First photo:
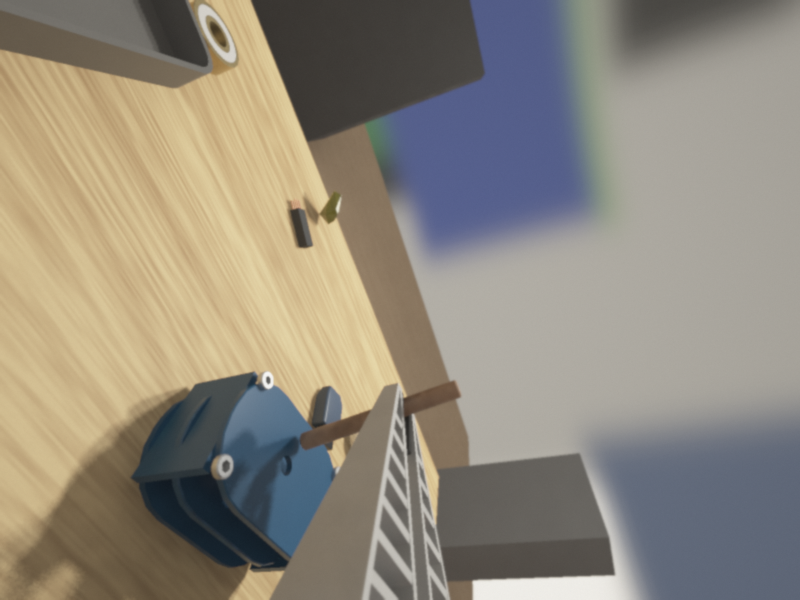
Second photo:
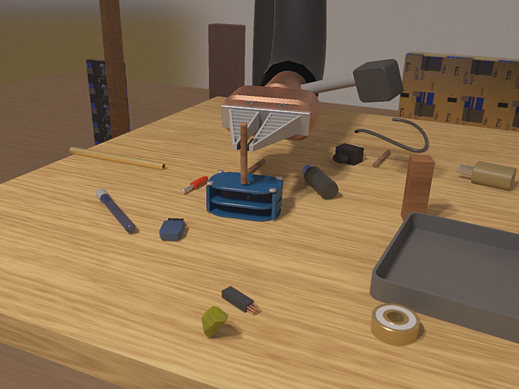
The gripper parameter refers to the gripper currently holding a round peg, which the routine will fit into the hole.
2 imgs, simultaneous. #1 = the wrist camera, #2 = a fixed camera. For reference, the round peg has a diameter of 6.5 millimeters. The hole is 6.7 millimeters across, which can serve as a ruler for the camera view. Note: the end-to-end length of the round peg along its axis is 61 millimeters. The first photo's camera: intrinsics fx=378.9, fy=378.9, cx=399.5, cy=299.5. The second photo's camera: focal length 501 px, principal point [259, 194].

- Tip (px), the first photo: [303, 441]
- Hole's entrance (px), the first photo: [286, 465]
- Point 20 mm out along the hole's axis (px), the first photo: [337, 458]
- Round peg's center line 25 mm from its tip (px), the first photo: [364, 420]
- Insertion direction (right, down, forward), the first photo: [-0.94, 0.22, 0.26]
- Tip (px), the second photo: [244, 182]
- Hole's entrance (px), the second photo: [248, 181]
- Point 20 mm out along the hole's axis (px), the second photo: [248, 162]
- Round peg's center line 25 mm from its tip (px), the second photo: [244, 159]
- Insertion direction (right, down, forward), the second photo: [-0.03, 0.92, 0.39]
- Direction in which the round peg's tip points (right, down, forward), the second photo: [-0.01, 0.83, 0.56]
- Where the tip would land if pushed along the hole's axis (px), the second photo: [244, 185]
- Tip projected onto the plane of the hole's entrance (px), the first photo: [297, 442]

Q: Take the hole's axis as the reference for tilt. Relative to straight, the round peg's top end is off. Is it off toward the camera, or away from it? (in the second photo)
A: toward

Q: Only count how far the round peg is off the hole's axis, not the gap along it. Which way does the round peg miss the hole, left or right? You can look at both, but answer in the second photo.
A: left

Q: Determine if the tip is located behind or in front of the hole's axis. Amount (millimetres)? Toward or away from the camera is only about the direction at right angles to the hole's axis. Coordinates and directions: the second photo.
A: 9.3 mm in front

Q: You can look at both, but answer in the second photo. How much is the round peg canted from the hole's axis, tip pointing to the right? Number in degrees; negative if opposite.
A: 1

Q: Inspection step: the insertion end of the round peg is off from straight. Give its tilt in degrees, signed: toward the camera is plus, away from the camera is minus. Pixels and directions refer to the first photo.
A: 5°

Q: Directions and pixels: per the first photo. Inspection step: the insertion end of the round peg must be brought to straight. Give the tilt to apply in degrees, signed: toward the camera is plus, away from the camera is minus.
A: -5°
